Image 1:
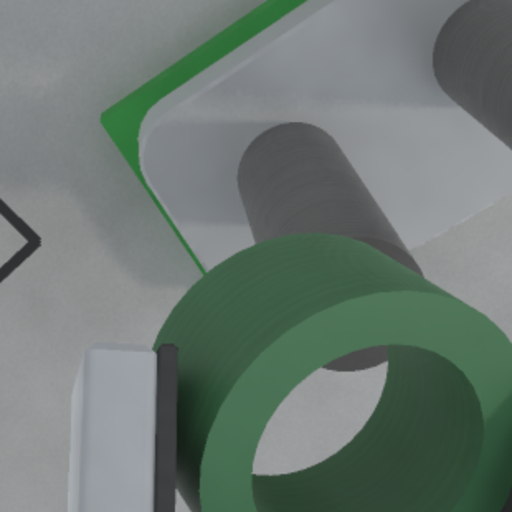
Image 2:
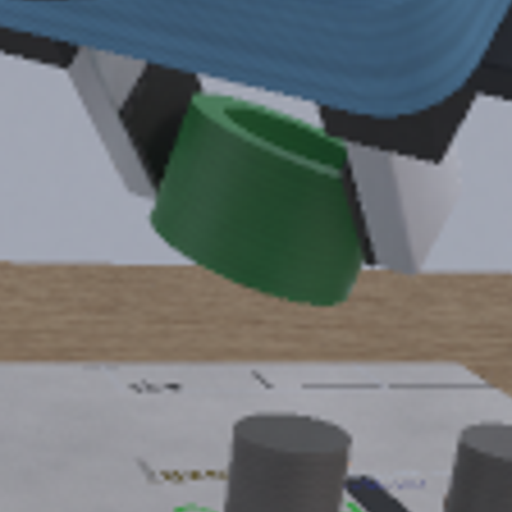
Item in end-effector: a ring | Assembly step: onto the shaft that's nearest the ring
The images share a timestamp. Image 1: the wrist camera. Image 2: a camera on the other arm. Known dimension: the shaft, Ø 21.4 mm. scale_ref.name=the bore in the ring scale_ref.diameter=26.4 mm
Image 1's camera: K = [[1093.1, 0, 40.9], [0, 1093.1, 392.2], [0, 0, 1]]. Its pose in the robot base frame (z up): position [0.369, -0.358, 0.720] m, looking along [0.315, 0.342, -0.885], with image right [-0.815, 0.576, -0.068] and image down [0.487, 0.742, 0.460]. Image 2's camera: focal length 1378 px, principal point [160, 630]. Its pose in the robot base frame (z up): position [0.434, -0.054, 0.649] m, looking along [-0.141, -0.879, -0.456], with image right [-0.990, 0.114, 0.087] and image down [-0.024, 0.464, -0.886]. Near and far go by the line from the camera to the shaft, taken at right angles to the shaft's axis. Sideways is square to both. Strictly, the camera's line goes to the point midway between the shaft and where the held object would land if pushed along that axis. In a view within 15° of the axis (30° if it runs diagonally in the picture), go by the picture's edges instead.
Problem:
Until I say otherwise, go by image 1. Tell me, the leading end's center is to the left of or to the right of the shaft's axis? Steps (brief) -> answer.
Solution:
Leading end at [288, 380], shaft at [352, 306]
Gap along the axis ≈ 28.8 mm
Pushed straight on, it lands at [262, 292]
Its miss has a component of 79.1 px to the left
Scale that way ≈ 7.04 px/mm
Offset = 79.1 / 7.04 = 11.2 mm
=> Left
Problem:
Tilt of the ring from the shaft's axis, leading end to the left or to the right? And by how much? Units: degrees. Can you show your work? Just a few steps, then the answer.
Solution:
Leading end at [288, 380]
20 mm back along its center line: [363, 454]
If it were straight, that would be at [313, 464]
The difference has a component of 50.5 px to the right
At about 9.59 px/mm, that's 50.5 / 9.59 = 5.3 mm
Its tail end leans asin(5.3 / 20) = 15° that way, so its leading end points to the left
=> 15° left
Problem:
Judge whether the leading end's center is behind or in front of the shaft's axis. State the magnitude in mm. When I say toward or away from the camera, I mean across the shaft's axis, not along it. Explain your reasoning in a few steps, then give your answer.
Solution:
Image 1: leading end at [288, 380], shaft at [352, 306]
Image 2: leading end at [249, 256], shaft at [292, 432]
Let g be the gap along the axis, d the offset away from image 1's camera, and s the offset to the right in image 1
s ≈ -11.2 mm
In image 1 it looks 5.1 mm out along the axis: 0.43 g + 0.9 d + 0.07 s = 5.1
In image 2 it looks 29.4 mm out along the axis: 0.95 g - 0.32 d + 0.02 s = 29.4
Solving: g = 28.8 mm, d = -7.2 mm
=> 7.2 mm in front
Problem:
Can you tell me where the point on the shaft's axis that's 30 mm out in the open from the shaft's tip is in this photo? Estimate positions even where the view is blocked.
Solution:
[398, 402]
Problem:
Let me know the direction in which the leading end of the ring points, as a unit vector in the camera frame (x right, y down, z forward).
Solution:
[-0.20, -0.40, 0.89]
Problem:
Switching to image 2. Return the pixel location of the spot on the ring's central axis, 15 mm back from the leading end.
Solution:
[282, 174]
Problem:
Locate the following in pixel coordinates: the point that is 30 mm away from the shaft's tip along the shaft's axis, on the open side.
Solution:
[315, 265]
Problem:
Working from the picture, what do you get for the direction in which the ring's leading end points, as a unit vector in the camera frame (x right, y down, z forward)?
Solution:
[-0.34, 0.80, 0.50]
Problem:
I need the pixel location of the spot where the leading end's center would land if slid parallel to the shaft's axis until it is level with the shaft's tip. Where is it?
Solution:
[231, 413]
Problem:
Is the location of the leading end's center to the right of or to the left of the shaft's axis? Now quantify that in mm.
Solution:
11.5 mm left
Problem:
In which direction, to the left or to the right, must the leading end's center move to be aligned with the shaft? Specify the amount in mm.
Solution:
11.5 mm right
